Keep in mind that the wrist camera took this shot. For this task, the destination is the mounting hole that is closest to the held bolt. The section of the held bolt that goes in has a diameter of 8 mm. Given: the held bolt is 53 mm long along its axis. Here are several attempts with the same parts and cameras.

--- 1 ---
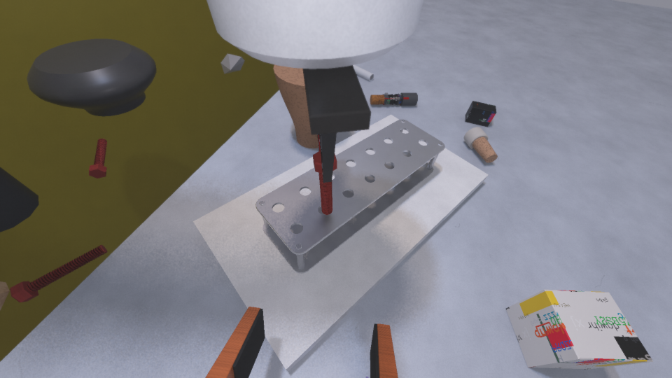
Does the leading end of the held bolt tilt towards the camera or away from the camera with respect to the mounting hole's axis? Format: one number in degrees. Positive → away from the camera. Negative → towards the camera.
0.8
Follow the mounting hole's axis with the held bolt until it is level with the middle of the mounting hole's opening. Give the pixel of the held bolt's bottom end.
(327, 213)

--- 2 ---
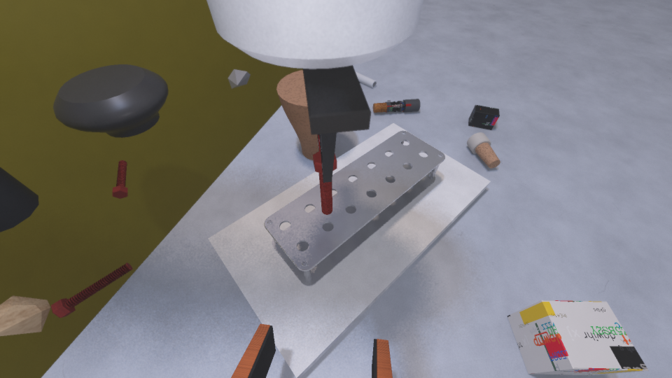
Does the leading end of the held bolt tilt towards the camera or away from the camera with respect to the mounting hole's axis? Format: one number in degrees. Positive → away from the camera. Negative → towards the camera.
0.0
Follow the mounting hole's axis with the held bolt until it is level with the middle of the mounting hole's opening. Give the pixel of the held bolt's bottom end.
(327, 226)
